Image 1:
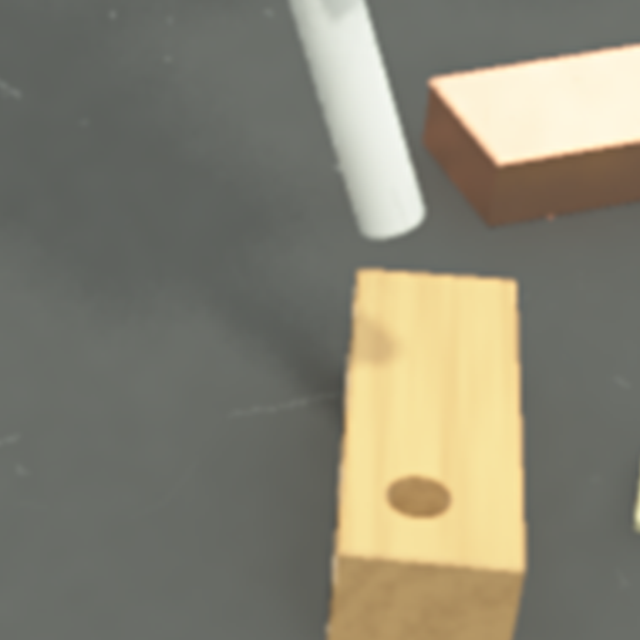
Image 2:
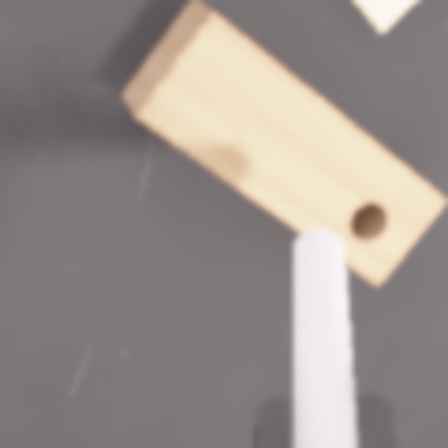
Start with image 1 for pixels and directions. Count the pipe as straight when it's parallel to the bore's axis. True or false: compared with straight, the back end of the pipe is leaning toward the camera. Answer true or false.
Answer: false
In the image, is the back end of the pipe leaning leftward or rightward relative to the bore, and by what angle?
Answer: Leftward, 20°
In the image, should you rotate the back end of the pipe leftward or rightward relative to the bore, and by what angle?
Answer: Rightward, 20°
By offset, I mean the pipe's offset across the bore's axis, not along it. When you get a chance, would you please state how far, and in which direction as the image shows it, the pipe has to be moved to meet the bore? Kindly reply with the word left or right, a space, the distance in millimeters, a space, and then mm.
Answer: right 8.4 mm
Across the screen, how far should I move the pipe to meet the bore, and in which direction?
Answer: 8.4 mm to the right
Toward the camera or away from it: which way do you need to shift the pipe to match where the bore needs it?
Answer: Toward
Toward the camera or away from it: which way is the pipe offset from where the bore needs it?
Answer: Away
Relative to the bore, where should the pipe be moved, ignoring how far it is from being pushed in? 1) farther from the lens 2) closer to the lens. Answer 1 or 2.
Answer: 2
